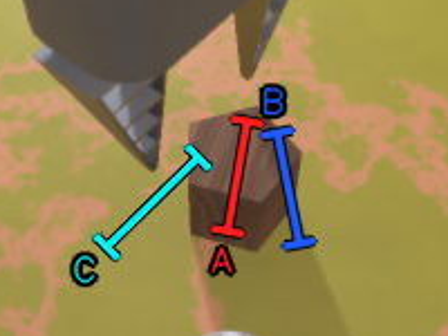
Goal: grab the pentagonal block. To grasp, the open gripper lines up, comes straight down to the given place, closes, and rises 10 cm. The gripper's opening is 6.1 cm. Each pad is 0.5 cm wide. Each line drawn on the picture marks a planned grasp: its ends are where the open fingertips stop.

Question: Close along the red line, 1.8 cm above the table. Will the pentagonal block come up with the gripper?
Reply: Yes.
